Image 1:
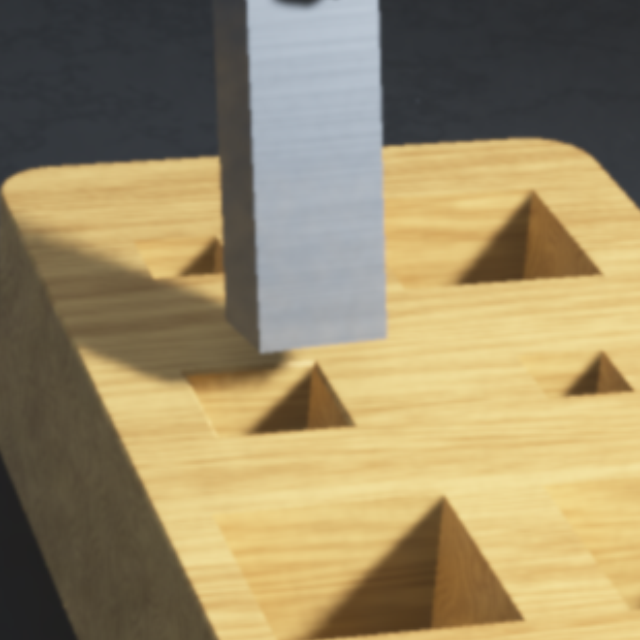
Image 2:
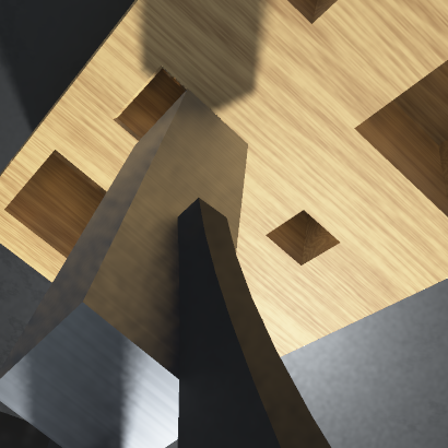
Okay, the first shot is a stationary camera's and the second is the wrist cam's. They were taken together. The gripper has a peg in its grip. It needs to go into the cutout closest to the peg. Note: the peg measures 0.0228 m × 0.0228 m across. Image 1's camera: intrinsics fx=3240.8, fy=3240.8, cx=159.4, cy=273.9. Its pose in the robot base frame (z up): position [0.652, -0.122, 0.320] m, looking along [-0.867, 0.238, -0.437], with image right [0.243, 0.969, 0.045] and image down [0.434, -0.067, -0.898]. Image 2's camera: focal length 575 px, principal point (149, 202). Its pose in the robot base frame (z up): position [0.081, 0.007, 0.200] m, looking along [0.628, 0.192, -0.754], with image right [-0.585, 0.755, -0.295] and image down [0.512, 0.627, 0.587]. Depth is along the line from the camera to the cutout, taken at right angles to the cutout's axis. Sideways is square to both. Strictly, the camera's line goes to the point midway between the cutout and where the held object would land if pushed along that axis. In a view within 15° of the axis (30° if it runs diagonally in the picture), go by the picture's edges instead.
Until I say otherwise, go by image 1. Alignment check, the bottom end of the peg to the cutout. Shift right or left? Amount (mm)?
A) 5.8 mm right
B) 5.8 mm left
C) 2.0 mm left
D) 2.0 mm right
B

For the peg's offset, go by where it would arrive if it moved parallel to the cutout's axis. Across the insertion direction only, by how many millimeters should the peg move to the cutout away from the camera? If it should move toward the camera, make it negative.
-7.7 mm

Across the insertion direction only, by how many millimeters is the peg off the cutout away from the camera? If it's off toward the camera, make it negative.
+7.7 mm

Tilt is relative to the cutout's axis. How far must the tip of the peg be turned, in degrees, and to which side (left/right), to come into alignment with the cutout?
6 degrees, left

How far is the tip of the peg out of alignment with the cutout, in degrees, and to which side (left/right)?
6 degrees, right

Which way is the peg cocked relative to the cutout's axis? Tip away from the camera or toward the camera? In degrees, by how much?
toward, 11°

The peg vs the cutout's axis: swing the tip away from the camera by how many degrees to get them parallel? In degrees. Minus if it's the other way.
11
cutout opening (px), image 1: (267, 397)
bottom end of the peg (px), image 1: (305, 329)
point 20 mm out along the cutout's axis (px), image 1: (274, 295)
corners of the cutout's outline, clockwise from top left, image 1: (185, 371), (312, 362), (351, 424), (219, 435)
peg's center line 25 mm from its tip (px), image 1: (300, 190)
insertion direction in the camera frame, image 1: [-0.05, 0.90, 0.44]
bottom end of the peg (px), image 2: (190, 144)
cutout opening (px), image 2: (167, 121)
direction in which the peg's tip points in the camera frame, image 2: [0.19, -0.44, 0.88]
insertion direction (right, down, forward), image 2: [0.30, -0.59, 0.75]
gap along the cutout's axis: 10.0 mm
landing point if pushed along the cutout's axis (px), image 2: (198, 127)
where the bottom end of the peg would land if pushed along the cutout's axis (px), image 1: (301, 379)

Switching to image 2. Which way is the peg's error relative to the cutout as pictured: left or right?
Right

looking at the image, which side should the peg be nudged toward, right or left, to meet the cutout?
left
